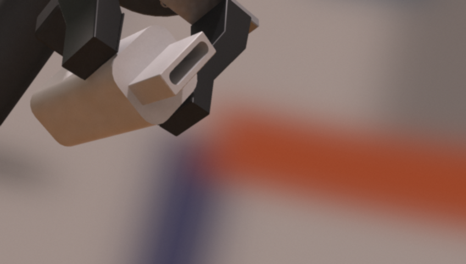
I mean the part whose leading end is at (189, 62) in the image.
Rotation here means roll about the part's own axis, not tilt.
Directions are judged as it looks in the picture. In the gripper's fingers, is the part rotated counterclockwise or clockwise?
clockwise

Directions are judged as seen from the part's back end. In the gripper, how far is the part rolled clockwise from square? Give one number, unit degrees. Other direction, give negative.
-22

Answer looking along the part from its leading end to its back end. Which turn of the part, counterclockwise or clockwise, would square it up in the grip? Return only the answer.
counterclockwise

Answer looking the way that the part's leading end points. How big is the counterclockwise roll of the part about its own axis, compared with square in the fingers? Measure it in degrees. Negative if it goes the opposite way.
22
